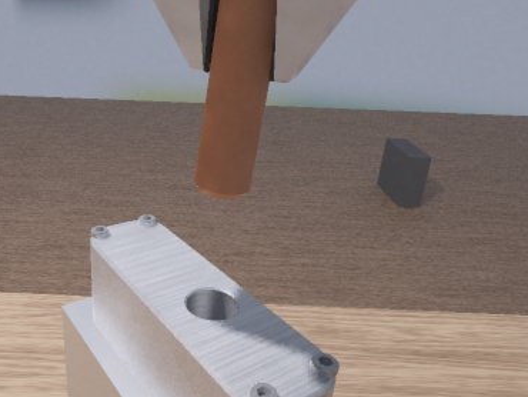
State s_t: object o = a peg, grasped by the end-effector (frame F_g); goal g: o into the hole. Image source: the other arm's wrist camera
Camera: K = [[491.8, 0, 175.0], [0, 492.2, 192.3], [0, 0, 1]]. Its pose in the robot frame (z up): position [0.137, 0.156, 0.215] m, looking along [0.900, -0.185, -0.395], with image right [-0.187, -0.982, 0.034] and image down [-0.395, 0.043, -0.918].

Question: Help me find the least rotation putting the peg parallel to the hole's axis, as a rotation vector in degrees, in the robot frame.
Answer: [-5, -2, 0]

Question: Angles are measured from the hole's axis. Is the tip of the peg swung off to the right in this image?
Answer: No.

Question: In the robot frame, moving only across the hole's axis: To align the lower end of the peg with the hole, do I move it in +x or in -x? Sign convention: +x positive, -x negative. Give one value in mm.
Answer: 0

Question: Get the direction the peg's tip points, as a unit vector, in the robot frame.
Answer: [-0.03, 0.09, -1.00]

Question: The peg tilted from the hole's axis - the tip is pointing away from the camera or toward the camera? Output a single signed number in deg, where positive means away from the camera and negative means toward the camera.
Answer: -3

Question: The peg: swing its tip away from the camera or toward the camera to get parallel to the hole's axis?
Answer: Away
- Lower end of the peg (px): (221, 191)
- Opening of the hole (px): (212, 303)
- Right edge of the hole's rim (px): (238, 305)
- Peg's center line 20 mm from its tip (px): (232, 119)
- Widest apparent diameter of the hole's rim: 52 px
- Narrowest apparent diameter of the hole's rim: 31 px
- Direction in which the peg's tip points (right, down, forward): [-0.12, 0.93, 0.35]
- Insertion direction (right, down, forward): [-0.03, 0.92, 0.40]
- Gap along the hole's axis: 37 mm
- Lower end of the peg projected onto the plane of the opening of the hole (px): (212, 303)
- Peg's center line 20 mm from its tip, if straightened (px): (226, 120)
